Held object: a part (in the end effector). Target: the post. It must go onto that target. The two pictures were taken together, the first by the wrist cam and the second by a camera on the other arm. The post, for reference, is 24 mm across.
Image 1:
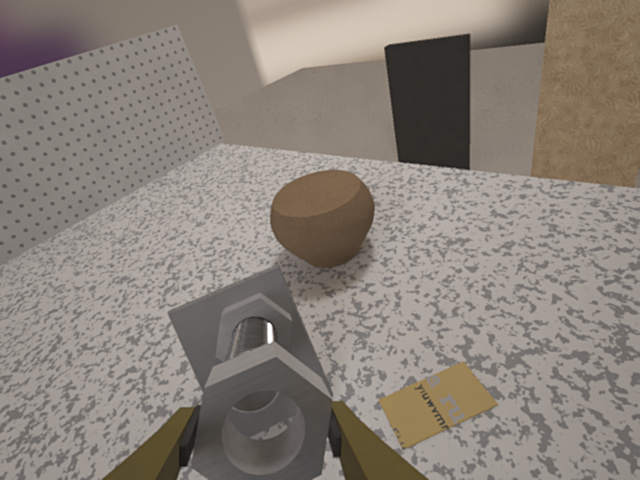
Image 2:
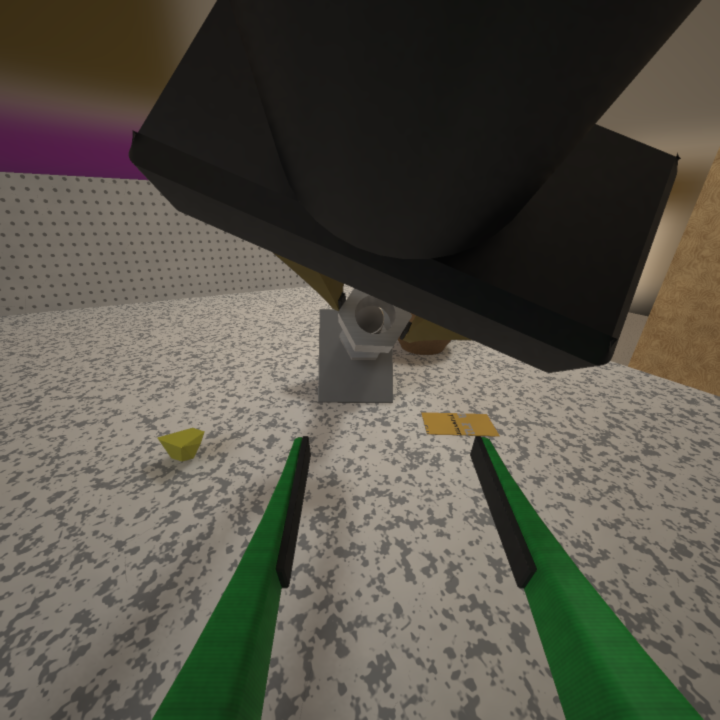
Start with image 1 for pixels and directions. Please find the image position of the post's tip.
(250, 382)
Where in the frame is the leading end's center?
(263, 404)
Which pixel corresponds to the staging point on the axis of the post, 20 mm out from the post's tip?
(248, 407)
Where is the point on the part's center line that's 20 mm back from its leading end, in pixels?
(264, 431)
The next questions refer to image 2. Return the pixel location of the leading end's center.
(372, 323)
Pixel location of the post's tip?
(367, 318)
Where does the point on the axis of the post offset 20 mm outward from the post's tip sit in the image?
(369, 309)
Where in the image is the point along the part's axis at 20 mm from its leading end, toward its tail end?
(375, 314)
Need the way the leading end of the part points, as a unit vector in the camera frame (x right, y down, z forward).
[-0.05, 0.15, 0.99]
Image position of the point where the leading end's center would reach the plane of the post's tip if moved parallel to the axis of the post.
(371, 326)
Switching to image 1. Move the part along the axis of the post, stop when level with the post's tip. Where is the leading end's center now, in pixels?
(263, 393)
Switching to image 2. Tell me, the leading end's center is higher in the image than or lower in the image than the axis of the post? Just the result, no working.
Lower
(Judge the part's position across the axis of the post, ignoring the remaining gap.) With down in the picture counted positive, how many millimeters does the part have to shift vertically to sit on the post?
-6.0 mm
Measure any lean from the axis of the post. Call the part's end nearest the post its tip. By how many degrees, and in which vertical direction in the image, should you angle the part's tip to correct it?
2° up
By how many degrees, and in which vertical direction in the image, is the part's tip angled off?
2° down
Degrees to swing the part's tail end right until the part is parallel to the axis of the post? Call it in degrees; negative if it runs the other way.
-2
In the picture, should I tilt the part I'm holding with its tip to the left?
No
